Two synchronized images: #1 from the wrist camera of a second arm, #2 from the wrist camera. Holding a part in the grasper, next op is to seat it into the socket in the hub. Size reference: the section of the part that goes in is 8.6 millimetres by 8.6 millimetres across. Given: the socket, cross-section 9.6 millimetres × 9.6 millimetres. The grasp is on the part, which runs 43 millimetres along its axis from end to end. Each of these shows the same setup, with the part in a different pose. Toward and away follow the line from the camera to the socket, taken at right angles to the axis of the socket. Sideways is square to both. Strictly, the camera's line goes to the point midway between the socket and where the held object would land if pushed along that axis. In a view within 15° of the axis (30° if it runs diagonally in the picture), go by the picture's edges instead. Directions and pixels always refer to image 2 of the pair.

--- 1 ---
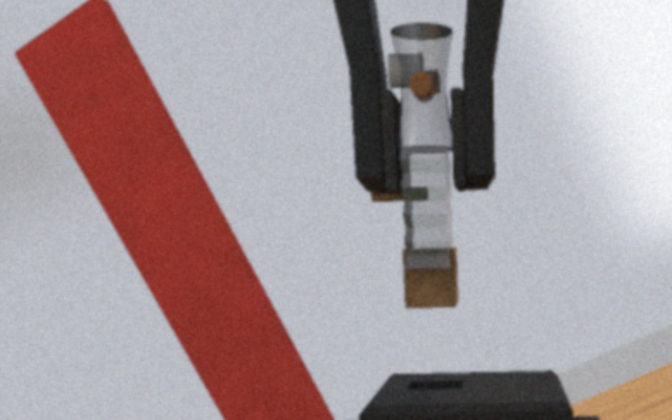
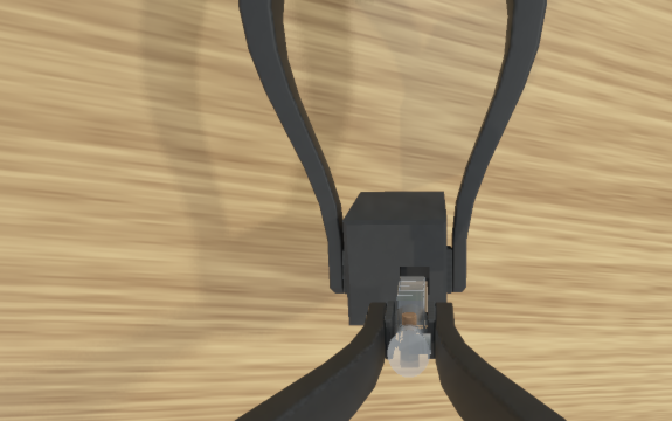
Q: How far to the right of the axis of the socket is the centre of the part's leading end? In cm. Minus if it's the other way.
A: 0.00
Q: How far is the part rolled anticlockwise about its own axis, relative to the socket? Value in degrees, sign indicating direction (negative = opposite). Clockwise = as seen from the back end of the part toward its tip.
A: 0.0
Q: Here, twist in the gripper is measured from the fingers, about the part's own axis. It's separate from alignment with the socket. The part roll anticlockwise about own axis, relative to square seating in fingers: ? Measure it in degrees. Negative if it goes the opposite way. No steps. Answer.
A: 0.0
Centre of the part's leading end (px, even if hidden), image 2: [413, 294]
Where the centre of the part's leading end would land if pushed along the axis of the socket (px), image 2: [414, 280]
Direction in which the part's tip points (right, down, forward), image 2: [0.01, -0.38, 0.92]

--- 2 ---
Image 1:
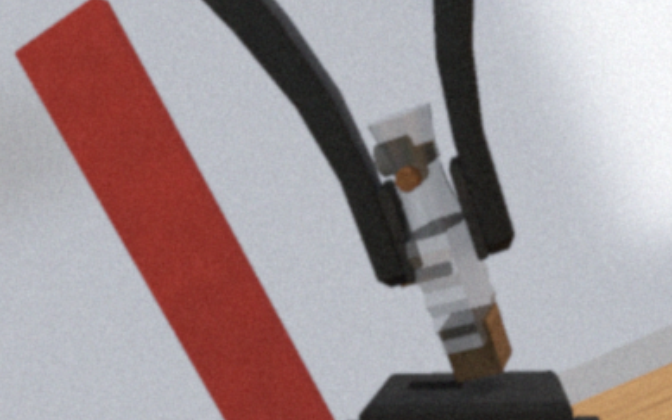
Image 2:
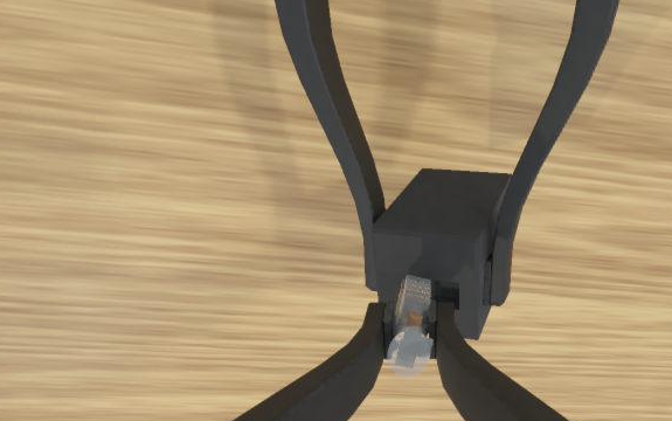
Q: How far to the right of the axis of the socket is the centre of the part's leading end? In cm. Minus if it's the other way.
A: -0.81
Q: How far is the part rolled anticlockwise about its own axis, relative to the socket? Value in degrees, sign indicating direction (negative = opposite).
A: -14.0
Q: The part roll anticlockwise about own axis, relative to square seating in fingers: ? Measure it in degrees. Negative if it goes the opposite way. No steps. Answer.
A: -14.0
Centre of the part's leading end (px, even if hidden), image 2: [413, 294]
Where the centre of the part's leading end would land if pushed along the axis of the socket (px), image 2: [416, 289]
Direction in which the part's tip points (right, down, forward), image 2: [0.01, -0.38, 0.92]

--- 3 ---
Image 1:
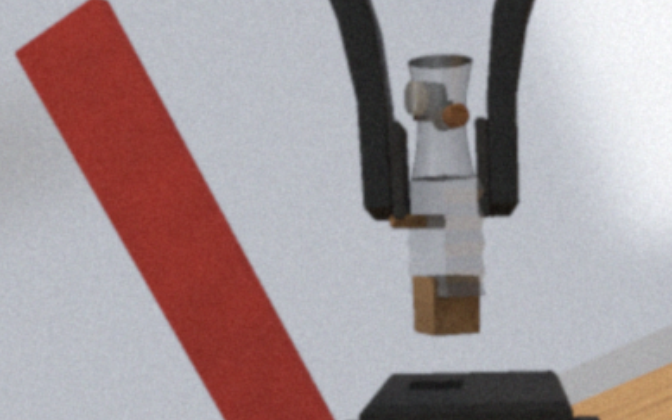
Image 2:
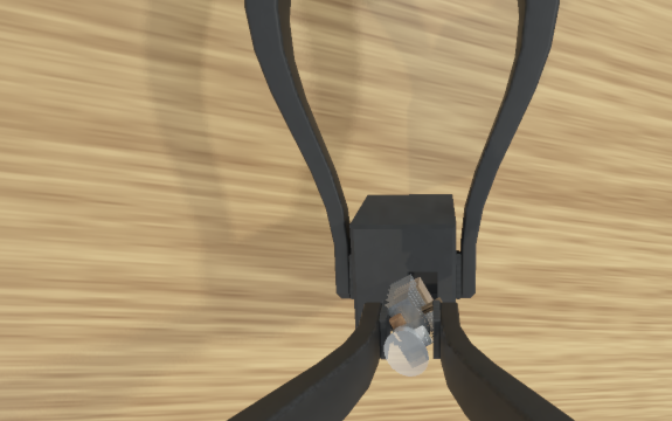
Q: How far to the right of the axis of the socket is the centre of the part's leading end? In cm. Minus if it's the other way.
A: -0.24
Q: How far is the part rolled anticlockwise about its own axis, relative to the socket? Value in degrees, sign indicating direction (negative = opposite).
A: 28.6
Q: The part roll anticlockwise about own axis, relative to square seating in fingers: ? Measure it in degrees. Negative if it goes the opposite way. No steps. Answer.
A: 28.6
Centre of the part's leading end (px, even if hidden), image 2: [414, 294]
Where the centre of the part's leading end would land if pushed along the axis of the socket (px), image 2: [415, 285]
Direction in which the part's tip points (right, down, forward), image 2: [0.03, -0.38, 0.92]
